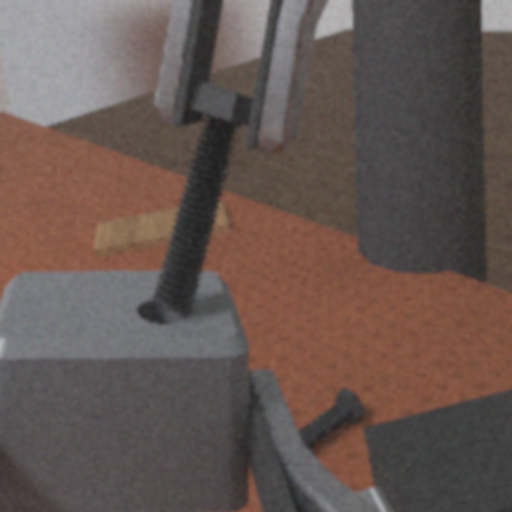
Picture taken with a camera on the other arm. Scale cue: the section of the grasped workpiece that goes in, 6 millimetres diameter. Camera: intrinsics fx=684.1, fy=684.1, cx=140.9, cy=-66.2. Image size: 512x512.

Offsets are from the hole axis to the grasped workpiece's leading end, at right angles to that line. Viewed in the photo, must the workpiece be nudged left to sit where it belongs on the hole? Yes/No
Yes
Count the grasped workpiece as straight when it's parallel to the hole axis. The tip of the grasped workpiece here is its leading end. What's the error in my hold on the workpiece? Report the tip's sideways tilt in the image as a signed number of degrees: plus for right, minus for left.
-16°
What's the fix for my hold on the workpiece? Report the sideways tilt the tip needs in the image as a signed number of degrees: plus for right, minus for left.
16°
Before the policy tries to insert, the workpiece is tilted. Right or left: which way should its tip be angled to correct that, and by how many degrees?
Right, 16 degrees
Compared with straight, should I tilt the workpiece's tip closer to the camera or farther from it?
Farther from the camera.
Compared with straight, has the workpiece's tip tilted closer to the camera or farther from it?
Closer to the camera.
